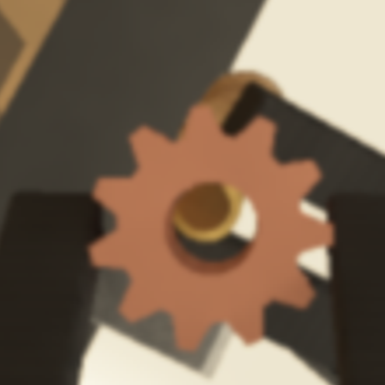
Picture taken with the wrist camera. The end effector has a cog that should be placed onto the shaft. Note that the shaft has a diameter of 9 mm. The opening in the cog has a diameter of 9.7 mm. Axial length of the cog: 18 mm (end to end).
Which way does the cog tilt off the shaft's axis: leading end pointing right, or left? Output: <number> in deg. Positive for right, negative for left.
-3

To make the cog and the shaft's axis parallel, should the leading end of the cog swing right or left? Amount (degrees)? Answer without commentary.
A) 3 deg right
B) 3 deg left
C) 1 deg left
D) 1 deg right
A

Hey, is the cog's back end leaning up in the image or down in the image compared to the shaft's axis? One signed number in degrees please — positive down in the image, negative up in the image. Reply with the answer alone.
-9

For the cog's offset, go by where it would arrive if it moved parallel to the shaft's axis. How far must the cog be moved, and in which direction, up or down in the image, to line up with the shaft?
1.1 mm up
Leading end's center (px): (214, 221)
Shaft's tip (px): (204, 206)
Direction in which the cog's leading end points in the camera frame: [0.01, 0.09, 1.00]
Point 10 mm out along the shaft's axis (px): (197, 222)

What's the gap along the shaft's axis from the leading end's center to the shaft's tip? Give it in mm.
Unclear when looking along the axis: roughly 0 to 13 mm. A side view would help.
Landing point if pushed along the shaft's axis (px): (217, 214)
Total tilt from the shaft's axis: 10 deg
